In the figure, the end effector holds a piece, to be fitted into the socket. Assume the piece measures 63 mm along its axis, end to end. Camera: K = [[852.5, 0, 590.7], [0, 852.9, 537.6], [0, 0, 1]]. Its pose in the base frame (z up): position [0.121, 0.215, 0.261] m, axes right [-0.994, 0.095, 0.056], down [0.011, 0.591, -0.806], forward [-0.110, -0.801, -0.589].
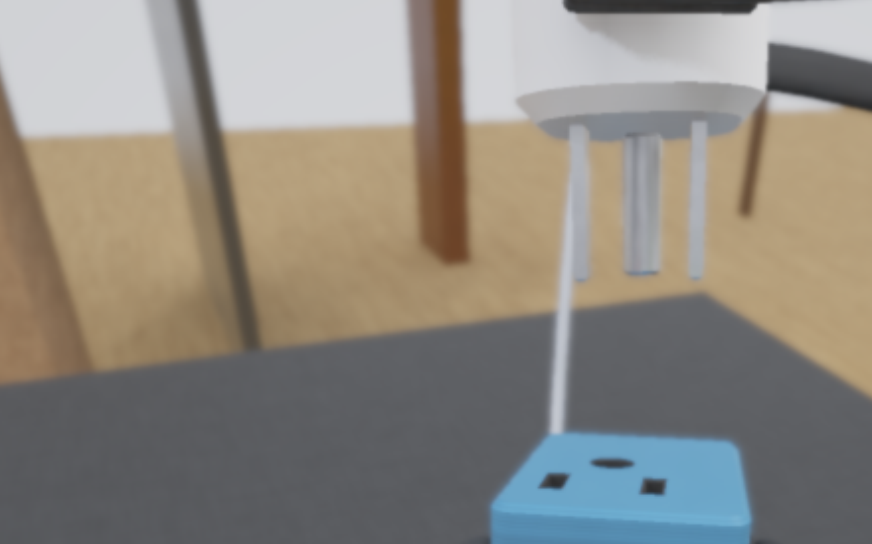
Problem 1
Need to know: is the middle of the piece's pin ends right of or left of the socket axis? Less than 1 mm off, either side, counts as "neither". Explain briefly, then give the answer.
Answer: Tip at [640, 277], socket at [608, 473]
Gap along the axis ≈ 25.4 mm
Pushed straight in, it lands at [631, 483]
Its miss has a component of 23.8 px right
Scale that way ≈ 7.63 px/mm
Offset = 23.8 / 7.63 = 3.1 mm
Answer: Right

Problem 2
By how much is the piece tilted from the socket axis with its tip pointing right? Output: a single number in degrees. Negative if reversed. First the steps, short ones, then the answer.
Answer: Tip at [640, 277]
20 mm back along its center line: [640, 88]
If it were straight, that would be at [648, 89]
The difference has a component of 8.3 px left
At about 9.02 px/mm, that's 8.3 / 9.02 = 0.9 mm
Its tail end leans asin(0.9 / 20) = 3° that way, so its tip points right
Answer: 3

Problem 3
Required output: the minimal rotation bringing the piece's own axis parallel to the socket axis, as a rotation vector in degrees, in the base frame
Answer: [0, -3, -1]

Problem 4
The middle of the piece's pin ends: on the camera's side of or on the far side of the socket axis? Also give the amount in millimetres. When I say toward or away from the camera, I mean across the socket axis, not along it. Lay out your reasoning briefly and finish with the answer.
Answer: Tip at [640, 277], socket at [608, 473]
Gap along the axis ≈ 25.4 mm
Pushed straight in, it lands at [631, 483]
Its miss has a component of 9.4 px towards the camera
Scale that way ≈ 1.97 px/mm
Offset = 9.4 / 1.97 = 4.8 mm
Answer: Camera's side, 4.8 mm

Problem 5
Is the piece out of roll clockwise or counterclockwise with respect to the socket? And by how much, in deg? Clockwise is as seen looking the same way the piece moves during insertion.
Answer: Counterclockwise, 2 deg

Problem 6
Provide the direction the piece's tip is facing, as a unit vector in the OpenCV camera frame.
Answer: [0.02, 0.94, 0.34]

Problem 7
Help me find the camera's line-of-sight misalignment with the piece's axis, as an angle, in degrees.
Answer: 87 deg
